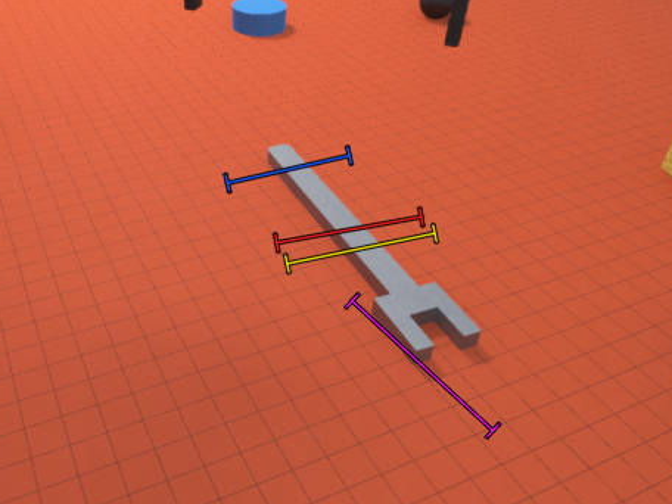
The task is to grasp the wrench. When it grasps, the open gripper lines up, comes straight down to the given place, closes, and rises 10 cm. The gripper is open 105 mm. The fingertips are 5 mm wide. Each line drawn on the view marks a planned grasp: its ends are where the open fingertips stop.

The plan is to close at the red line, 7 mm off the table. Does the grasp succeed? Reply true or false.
true
